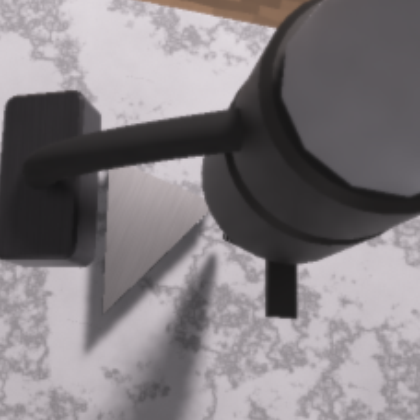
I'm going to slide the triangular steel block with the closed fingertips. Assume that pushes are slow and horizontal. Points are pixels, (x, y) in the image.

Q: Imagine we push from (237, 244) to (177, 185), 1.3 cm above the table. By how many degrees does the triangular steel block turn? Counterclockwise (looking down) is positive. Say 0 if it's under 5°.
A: 32
